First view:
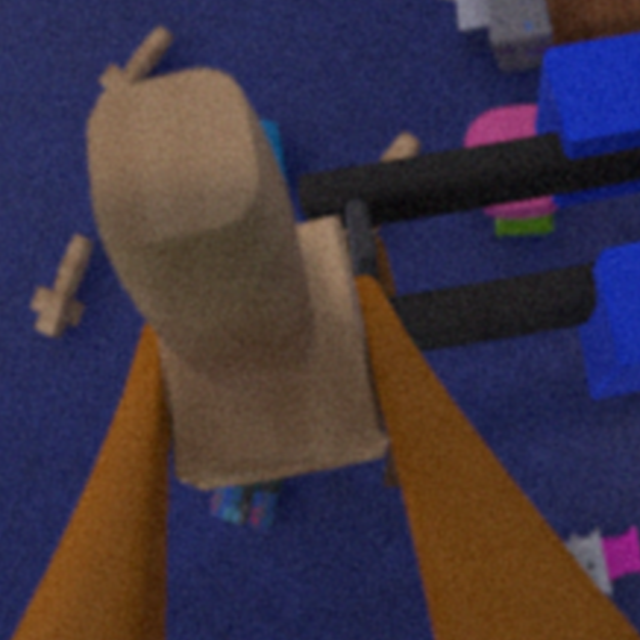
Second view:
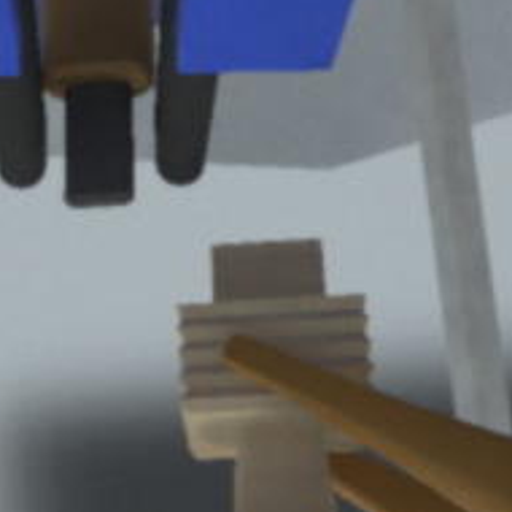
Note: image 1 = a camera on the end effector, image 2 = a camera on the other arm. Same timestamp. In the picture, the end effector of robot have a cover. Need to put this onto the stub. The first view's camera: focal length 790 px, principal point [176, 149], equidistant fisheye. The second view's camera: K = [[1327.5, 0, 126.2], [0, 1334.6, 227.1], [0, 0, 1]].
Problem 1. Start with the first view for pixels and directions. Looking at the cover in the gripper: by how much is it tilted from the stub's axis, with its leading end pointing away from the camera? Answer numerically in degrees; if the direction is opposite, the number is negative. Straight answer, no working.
0.2
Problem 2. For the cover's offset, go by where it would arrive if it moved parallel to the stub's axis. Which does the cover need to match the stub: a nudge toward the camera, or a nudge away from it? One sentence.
It needs a nudge away from the camera.
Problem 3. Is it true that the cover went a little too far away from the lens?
No
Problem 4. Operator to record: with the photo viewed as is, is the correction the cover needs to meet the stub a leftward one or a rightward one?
Rightward
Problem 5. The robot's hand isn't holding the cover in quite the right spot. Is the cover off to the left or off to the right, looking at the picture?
It's off to the left.
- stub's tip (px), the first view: [361, 226]
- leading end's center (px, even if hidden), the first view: [285, 392]
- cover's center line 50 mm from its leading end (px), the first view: [220, 258]
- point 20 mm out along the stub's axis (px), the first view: [358, 160]
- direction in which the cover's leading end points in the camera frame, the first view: [0.22, 0.49, 0.85]
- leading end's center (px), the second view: [265, 254]
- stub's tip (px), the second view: [99, 204]
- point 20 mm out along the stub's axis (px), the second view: [100, 342]
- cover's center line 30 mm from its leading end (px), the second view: [280, 457]
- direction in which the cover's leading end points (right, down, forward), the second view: [-0.02, -0.89, 0.45]
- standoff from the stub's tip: 1.7 mm
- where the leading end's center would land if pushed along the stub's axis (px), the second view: [265, 243]
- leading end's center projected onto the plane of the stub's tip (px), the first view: [286, 395]
